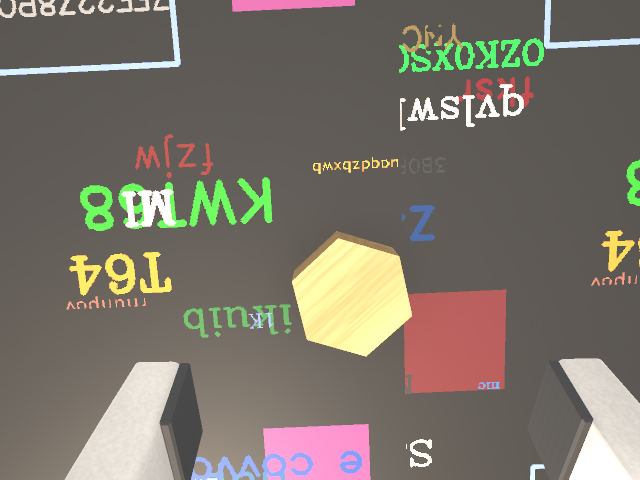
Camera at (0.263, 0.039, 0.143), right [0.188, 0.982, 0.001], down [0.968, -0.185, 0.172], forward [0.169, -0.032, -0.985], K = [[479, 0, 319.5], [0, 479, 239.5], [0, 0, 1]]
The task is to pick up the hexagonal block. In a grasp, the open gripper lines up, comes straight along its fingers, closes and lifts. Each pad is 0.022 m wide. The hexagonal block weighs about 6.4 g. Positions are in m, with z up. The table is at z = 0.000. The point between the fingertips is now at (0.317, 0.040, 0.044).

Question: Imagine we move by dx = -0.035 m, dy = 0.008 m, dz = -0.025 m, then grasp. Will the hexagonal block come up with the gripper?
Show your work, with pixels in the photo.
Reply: Open fingertips: (222, 223) and (510, 220)
Their height above the table: 0.019 m
Way in: clear.
Between the pads: nothing. They close 0.002 m short of it.
Answer: No

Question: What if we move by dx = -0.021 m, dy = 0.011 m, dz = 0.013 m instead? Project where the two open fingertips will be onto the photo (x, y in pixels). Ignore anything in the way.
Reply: (209, 317) and (611, 314)

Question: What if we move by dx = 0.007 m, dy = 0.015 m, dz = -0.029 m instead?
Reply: (280, 357) and (545, 356)

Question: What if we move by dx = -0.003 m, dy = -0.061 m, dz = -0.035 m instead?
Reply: (24, 365) and (276, 363)

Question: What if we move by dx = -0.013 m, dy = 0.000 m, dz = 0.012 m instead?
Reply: (165, 365) and (556, 362)

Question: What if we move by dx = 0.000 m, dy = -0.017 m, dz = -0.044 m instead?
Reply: (178, 337) and (418, 335)
